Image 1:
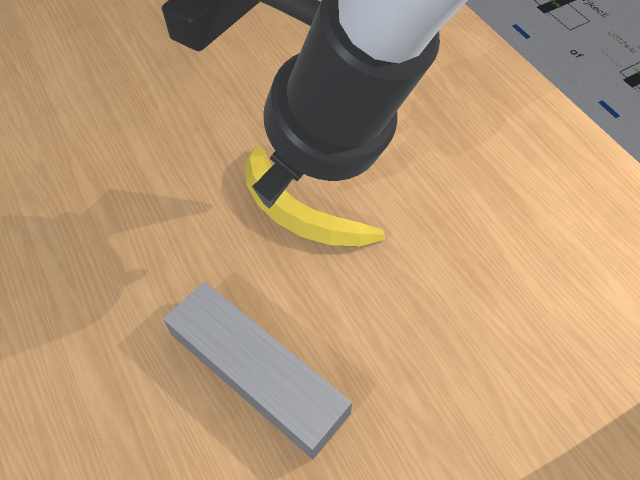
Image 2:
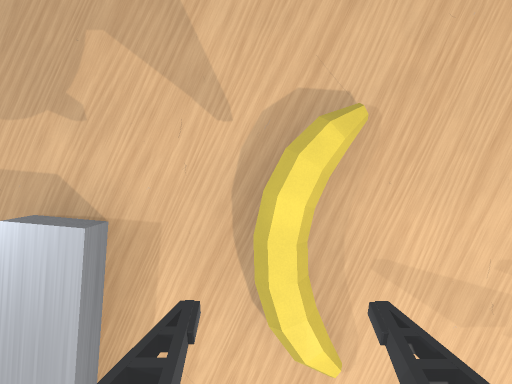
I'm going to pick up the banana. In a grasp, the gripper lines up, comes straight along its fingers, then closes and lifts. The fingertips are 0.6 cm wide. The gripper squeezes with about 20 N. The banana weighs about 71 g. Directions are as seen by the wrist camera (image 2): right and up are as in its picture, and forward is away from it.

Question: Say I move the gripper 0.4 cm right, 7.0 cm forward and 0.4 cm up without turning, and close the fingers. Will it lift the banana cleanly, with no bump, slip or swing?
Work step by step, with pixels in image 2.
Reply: Open fingertips: (227, 260) and (336, 260)
Their height above the table: 0.9 cm
Way in: clear.
The fingers overlap it by 1.9 cm from their tips.
Width at the pads: 2.9 cm
Once gripped, the pads press on it head-on.
Weight: about 71 g
Center of mass: (297, 240)
The pads can hold that.
Answer: Yes
